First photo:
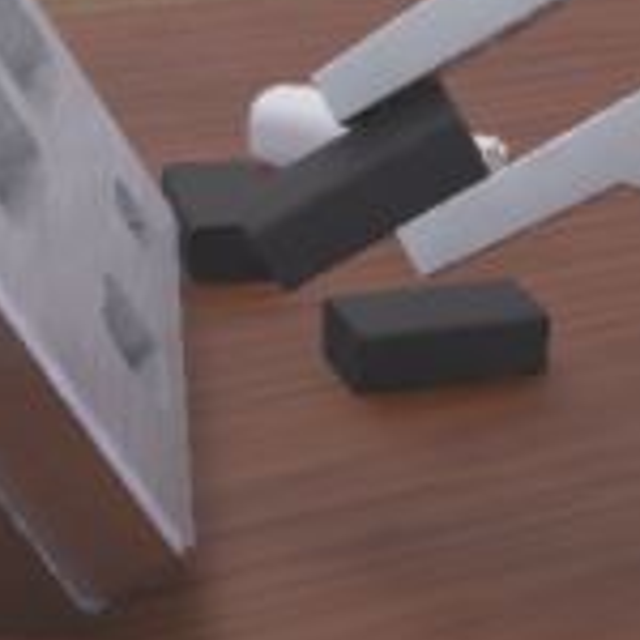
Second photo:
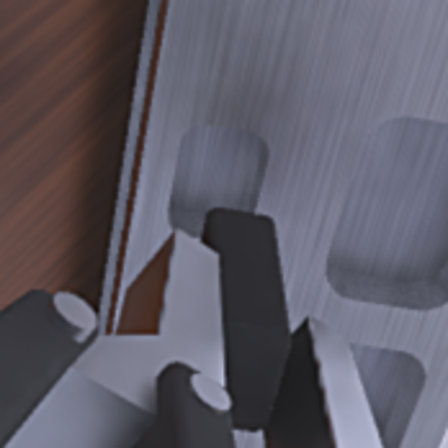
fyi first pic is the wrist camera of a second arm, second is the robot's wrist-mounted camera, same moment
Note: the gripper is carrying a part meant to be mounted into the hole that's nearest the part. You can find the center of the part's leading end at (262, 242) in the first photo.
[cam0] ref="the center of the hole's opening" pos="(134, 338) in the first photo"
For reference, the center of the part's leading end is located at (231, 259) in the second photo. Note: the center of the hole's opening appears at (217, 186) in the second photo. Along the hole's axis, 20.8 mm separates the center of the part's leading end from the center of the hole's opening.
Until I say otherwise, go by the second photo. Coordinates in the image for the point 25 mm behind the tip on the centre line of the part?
(237, 355)
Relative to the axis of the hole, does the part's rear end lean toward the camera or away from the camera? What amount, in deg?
0°
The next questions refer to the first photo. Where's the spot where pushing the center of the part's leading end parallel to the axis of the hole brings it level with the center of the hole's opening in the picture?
(125, 320)
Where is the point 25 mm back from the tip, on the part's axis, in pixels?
(432, 145)
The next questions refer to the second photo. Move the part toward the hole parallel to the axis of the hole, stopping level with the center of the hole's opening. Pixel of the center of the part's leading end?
(227, 197)
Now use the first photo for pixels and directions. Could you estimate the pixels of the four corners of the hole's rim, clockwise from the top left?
(104, 264), (162, 349), (165, 417), (102, 327)
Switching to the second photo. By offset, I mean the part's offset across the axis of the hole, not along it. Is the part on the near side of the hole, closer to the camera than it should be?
No
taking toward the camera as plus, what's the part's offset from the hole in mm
-2.2 mm
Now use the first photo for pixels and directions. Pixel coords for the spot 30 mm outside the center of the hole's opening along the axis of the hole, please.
(334, 225)
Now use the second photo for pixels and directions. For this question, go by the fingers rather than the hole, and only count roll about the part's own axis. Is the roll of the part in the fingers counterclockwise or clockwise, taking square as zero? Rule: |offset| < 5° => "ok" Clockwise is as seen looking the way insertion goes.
counterclockwise
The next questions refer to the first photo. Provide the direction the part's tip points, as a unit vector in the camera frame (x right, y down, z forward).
[-0.86, 0.50, -0.01]
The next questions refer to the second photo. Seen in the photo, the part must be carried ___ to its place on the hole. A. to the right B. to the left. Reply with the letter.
B
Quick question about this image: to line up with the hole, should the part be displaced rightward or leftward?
It should be displaced leftward.
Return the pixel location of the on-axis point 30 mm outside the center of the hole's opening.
(220, 278)
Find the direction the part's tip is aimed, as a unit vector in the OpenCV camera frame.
[0.00, -0.55, 0.84]
